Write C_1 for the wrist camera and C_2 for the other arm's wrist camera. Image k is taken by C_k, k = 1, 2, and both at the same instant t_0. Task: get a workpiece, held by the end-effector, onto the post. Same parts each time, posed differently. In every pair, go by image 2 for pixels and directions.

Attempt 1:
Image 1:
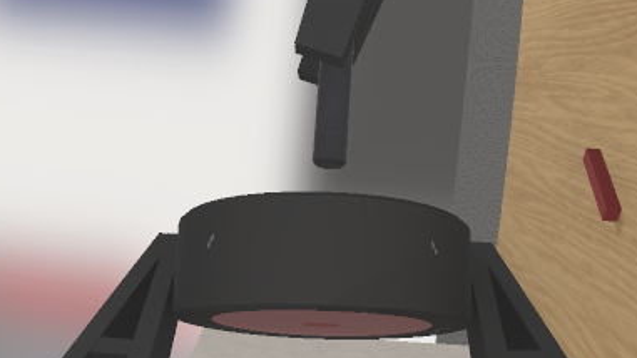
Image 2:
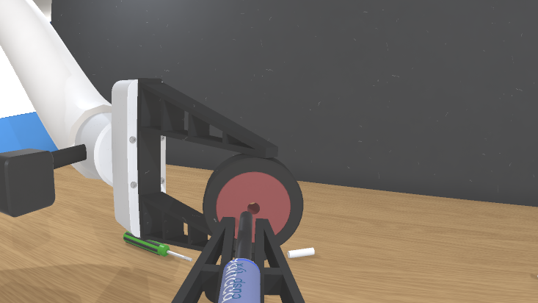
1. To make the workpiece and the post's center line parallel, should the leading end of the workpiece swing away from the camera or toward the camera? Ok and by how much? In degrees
Away, 2°
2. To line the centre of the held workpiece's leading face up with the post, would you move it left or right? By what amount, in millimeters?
Left, 3 mm
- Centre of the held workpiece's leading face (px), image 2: (253, 208)
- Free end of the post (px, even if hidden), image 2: (246, 216)
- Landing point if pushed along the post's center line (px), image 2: (253, 216)
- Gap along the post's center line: 10 mm

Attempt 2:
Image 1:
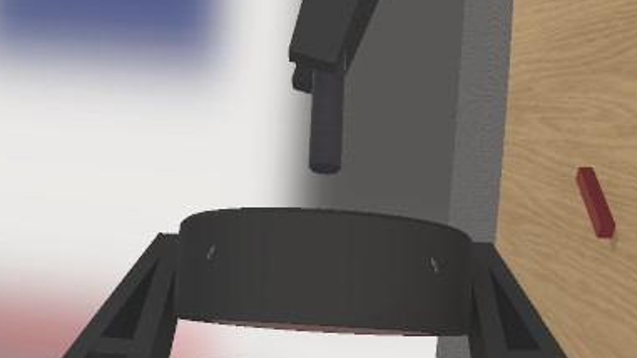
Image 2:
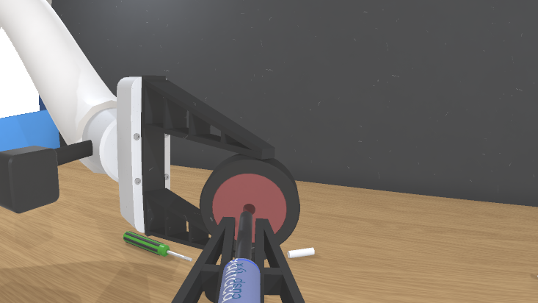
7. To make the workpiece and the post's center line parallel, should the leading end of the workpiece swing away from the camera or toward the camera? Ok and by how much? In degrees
Toward, 1°
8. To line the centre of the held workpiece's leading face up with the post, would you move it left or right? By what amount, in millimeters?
Left, 1 mm
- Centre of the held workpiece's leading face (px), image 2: (249, 209)
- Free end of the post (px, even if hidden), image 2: (246, 216)
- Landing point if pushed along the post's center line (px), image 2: (248, 218)
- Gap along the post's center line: 10 mm

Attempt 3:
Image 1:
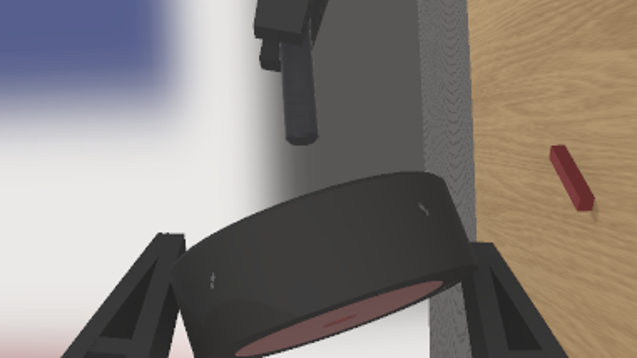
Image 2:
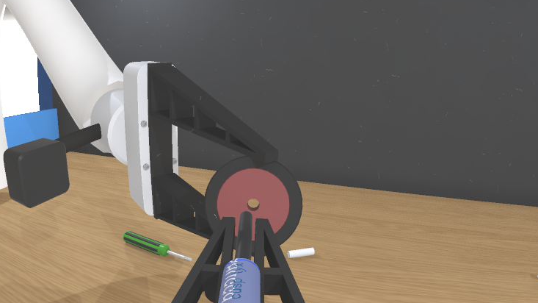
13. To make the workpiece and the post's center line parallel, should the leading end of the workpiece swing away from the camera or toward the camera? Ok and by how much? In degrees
Away, 15°
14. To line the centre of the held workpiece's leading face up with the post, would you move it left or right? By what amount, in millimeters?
Left, 3 mm
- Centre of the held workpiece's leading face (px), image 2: (253, 204)
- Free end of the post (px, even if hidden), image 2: (246, 216)
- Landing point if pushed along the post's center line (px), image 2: (252, 216)
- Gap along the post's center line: 15 mm
